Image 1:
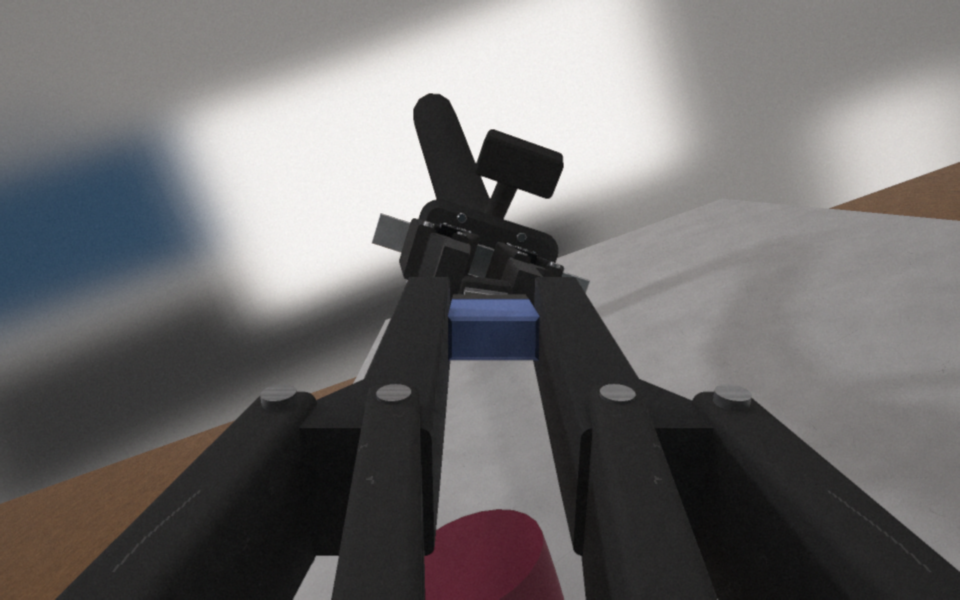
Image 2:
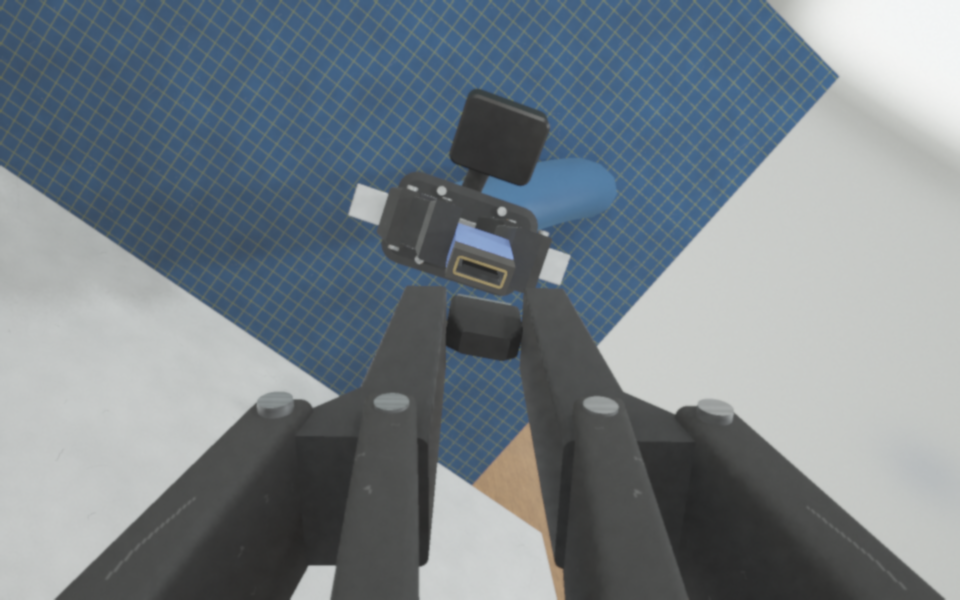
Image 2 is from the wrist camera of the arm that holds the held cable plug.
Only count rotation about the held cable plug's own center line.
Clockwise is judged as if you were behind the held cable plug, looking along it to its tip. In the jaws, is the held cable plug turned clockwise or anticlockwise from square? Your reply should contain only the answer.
clockwise
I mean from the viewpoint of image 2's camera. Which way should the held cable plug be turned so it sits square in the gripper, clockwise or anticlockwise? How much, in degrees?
10° anticlockwise
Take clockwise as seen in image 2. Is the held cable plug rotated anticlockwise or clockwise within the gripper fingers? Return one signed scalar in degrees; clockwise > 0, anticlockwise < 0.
10
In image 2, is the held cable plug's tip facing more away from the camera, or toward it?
away
